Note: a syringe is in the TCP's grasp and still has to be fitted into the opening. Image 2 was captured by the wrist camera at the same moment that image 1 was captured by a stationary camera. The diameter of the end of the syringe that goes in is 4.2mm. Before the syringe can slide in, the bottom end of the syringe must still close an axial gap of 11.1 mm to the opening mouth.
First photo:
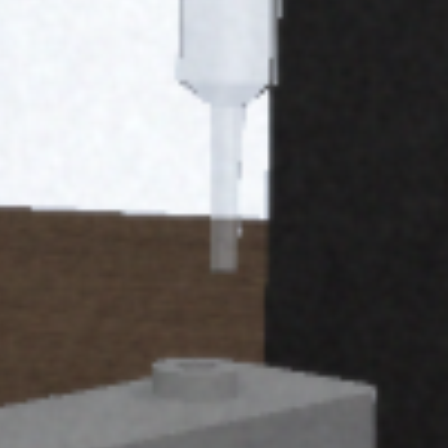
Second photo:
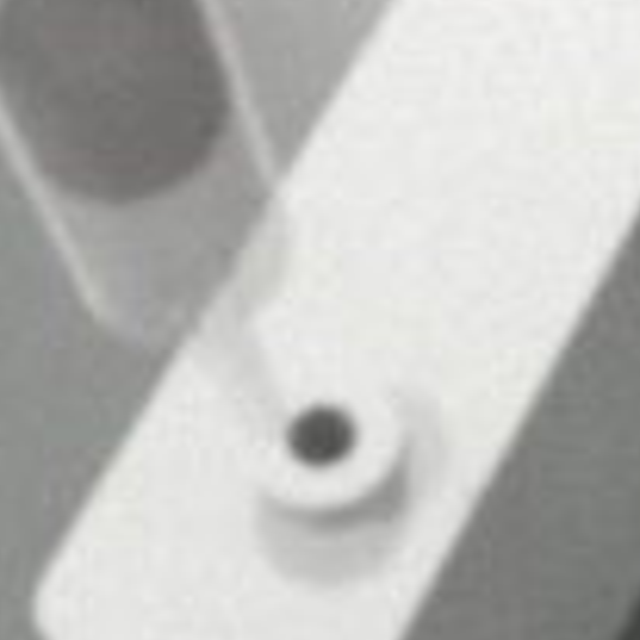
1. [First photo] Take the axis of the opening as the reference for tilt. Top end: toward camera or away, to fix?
toward
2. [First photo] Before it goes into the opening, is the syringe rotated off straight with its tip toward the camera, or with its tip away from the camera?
It's rotated with its tip toward the camera.
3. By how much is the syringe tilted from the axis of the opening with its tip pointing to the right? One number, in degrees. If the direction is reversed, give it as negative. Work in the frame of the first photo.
0
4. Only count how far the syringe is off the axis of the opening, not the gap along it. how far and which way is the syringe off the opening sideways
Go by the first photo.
3.1 mm right
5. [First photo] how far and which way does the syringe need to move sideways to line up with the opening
3.1 mm left
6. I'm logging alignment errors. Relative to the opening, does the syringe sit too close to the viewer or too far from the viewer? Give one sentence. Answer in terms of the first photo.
It sits too far from the viewer.
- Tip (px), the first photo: (223, 270)
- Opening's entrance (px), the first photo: (196, 365)
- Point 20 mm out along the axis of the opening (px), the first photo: (199, 203)
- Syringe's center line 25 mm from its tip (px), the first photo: (227, 67)
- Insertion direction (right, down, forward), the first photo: [-0.02, 1.00, 0.06]
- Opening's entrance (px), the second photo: (322, 435)
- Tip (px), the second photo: (260, 423)
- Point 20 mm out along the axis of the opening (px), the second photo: (264, 274)
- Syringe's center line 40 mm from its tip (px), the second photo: (114, 85)
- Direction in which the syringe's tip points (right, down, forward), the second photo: [0.12, 0.31, 0.94]
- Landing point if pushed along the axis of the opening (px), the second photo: (293, 505)
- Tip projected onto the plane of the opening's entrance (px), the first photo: (221, 359)
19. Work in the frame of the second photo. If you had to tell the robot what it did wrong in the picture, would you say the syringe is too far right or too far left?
I'd say it's too far left.
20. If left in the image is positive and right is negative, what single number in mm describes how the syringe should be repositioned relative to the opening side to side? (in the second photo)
-3.5 mm
